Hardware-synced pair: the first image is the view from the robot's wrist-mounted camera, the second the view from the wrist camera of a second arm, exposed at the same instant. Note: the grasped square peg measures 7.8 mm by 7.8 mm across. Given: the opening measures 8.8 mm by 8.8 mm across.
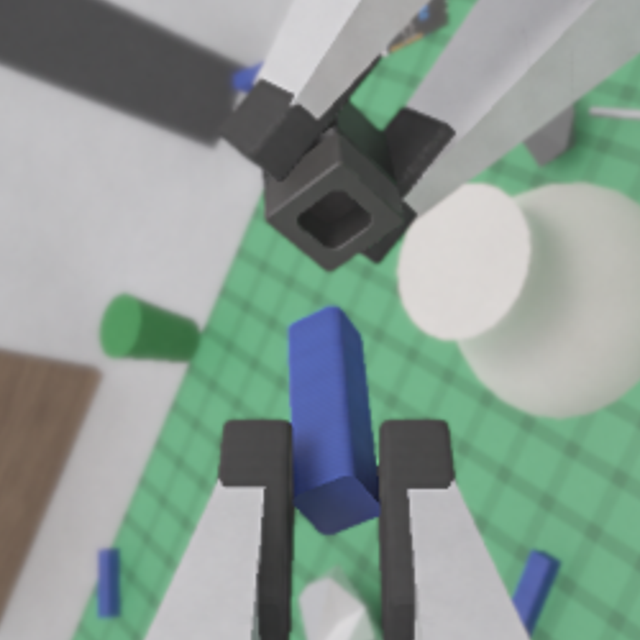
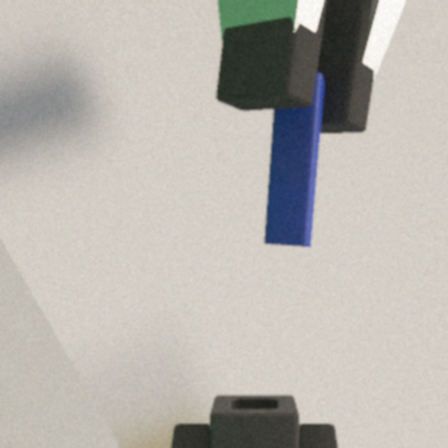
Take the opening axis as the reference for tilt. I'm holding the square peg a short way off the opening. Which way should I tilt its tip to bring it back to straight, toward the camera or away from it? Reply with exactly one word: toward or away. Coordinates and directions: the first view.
toward

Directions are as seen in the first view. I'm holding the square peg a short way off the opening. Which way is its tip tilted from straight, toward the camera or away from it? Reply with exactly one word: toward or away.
away

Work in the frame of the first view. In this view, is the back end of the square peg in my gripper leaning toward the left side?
Yes

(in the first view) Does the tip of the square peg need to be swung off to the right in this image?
No.

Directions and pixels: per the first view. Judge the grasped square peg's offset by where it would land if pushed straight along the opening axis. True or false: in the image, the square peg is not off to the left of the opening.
False

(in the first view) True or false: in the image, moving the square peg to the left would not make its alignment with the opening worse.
False

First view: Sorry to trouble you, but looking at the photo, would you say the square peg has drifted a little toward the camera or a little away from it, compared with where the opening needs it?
toward

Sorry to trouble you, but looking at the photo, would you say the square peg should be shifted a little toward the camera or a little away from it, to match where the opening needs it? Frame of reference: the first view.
away

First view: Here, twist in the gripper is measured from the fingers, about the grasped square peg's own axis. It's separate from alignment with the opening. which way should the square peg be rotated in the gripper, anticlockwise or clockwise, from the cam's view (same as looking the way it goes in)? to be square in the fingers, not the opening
clockwise

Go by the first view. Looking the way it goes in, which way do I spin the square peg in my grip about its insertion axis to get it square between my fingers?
Clockwise

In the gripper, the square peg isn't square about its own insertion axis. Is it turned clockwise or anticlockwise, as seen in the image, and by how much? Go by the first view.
anticlockwise, 29°

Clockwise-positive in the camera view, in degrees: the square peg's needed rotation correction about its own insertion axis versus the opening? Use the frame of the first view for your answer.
-11°

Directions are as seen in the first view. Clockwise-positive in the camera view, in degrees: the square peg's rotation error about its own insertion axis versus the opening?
11°

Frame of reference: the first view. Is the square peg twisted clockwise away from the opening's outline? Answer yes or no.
Yes
